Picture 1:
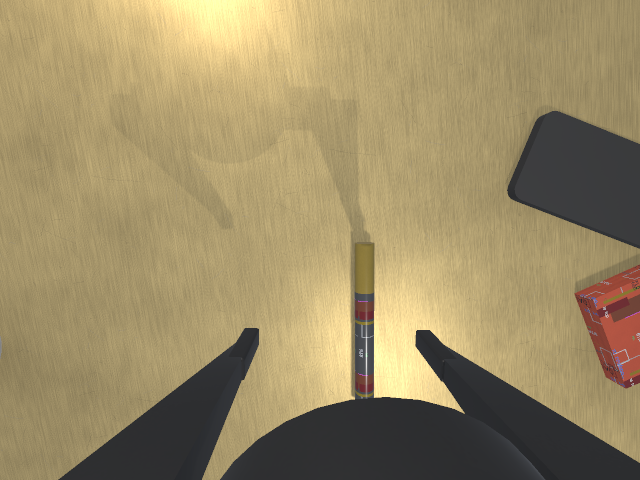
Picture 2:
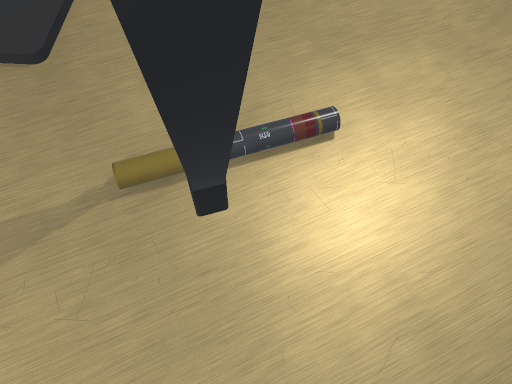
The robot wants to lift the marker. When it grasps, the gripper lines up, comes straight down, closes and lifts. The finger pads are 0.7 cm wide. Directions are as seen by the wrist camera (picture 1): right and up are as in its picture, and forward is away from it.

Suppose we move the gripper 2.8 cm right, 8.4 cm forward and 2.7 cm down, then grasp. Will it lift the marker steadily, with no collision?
Yes.

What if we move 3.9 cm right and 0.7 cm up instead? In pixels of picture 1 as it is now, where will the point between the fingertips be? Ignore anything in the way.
[408, 325]

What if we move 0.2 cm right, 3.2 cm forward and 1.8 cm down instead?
[338, 348]

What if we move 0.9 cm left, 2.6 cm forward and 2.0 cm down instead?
[321, 354]

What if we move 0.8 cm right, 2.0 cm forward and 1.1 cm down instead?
[348, 343]

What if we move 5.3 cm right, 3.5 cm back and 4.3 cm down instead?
[464, 463]

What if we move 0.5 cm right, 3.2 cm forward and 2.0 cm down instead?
[341, 352]

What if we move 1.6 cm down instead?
[337, 365]

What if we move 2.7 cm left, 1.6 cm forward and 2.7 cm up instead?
[291, 283]
